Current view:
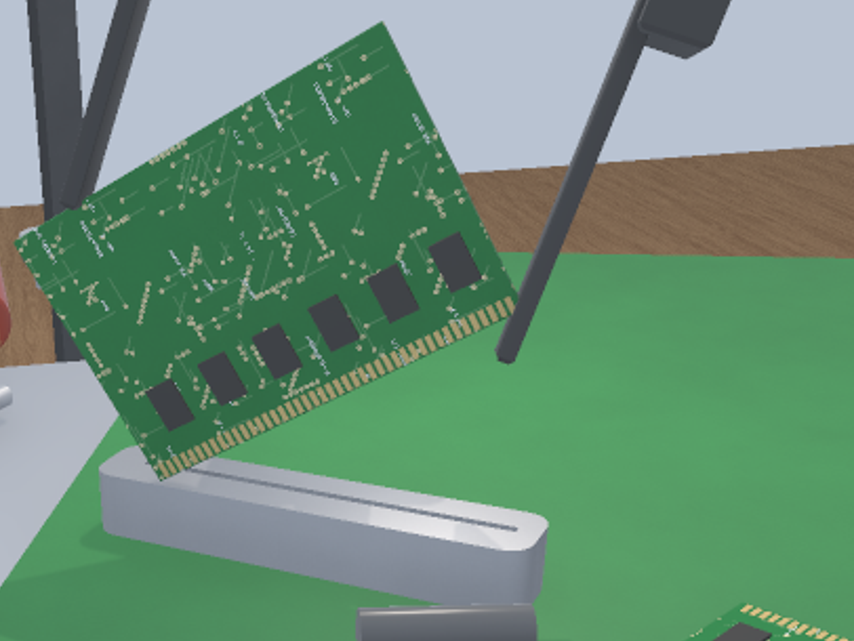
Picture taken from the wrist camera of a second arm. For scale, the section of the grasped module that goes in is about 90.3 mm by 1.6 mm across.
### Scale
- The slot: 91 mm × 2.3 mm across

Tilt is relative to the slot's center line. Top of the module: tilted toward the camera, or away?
Away

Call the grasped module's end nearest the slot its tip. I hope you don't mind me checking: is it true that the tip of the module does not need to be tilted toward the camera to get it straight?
Yes

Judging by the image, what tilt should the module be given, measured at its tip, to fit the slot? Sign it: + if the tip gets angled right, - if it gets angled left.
-29°

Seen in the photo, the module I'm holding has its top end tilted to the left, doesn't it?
Yes

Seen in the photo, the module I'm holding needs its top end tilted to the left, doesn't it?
No

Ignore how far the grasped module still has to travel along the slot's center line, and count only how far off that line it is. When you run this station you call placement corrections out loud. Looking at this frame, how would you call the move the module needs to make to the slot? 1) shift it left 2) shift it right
1

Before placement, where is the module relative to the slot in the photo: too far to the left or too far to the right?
It's too far to the right.
